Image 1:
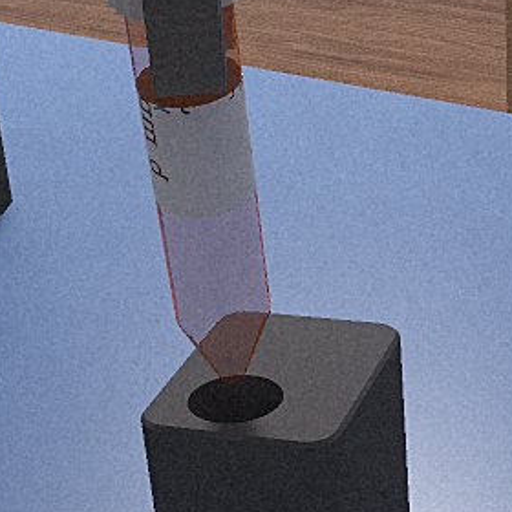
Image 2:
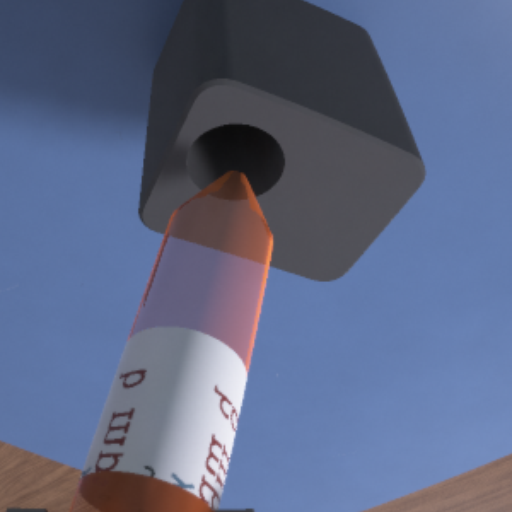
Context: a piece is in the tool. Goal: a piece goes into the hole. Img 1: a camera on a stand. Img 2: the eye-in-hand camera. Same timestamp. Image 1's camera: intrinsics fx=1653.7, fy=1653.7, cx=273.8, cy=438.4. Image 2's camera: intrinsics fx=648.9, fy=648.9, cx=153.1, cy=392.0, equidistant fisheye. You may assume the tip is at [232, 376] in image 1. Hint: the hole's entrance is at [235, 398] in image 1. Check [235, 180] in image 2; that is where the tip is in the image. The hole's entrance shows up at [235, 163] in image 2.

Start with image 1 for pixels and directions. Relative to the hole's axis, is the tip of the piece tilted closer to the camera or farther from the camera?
farther
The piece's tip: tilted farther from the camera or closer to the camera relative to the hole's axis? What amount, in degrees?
farther, 11 deg
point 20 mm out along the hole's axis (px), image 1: [228, 336]
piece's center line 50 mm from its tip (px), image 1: [211, 232]
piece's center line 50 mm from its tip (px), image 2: [198, 317]
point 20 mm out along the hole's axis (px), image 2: [238, 210]
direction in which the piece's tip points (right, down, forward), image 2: [0.25, -0.82, 0.52]
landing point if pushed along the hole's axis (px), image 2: [234, 163]
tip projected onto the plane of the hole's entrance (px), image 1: [235, 399]
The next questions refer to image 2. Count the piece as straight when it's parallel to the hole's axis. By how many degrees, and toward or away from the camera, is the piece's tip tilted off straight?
2 degrees, away from the camera.
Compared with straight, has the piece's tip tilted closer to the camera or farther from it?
Farther from the camera.
